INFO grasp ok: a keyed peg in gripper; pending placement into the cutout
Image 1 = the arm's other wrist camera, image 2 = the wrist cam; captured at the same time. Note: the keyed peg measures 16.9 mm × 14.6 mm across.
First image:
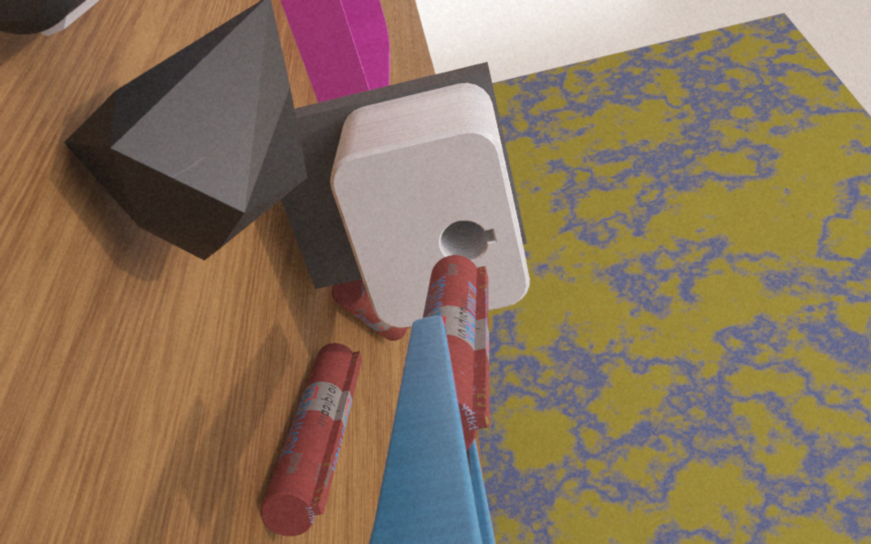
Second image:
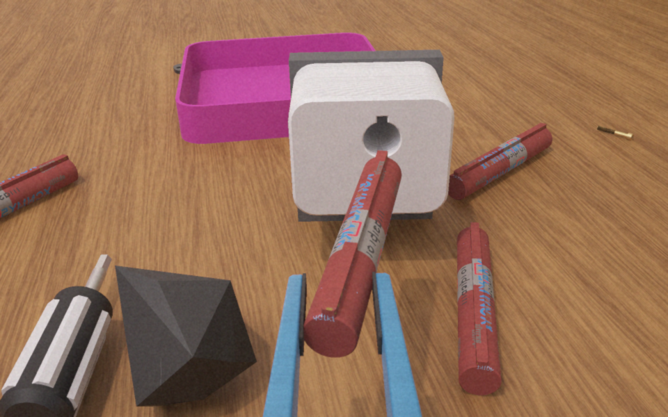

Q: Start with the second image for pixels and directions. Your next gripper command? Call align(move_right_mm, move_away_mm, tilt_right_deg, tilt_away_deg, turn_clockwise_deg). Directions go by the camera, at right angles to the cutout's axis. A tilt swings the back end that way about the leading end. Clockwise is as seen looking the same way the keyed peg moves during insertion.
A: align(1.9, -2.9, 13, 1, 0)
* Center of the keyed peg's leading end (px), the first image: [455, 277]
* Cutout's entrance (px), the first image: [463, 242]
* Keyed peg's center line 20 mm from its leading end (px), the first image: [452, 301]
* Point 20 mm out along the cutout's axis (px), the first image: [466, 274]
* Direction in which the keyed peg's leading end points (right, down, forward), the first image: [0.06, -0.31, 0.95]
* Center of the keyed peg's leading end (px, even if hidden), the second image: [382, 173]
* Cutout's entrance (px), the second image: [381, 139]
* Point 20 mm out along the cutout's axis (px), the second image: [385, 162]
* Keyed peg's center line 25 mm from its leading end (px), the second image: [371, 207]
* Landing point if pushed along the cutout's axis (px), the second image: [378, 146]
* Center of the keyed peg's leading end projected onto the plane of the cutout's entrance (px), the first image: [453, 240]
